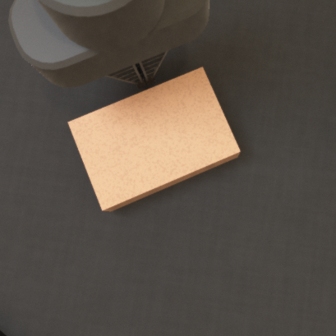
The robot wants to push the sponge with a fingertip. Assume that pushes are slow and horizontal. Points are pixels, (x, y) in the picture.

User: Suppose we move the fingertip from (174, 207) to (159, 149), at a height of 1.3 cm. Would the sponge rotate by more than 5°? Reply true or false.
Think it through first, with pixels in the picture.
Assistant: In the picture, it goes mostly up.
The center of mass is at (156, 140).
The push's line passes through the center of mass.
Pushing up, through the center of mass, slides it with almost no turn.
Answer: false
